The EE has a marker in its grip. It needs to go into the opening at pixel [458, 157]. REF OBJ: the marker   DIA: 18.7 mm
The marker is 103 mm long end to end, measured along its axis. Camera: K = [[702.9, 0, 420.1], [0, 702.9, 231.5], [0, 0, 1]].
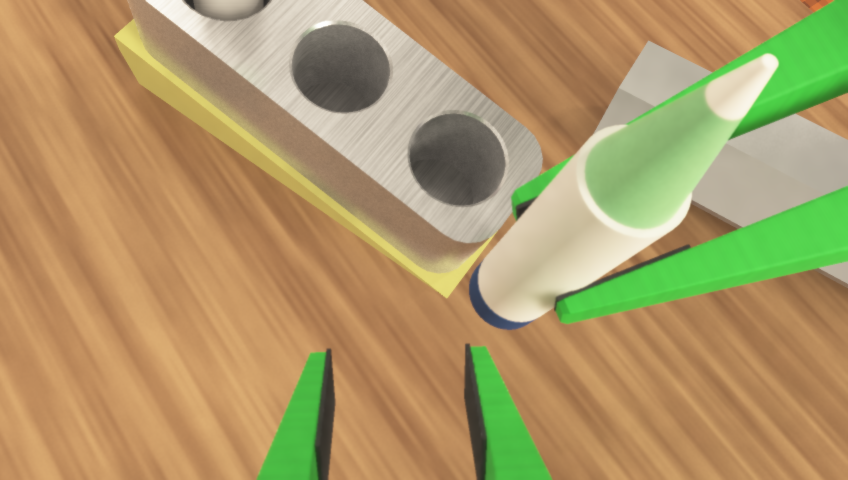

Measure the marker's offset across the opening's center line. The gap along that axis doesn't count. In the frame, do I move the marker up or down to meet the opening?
up
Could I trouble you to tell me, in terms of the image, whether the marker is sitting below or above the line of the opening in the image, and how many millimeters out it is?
Below, 35.7 mm
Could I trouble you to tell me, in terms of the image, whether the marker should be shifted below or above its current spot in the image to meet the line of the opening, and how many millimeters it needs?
Above, 35.7 mm
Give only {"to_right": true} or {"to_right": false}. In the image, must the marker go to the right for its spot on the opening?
{"to_right": false}
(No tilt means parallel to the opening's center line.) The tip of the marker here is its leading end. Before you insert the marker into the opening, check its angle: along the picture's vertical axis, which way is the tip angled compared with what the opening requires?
Down
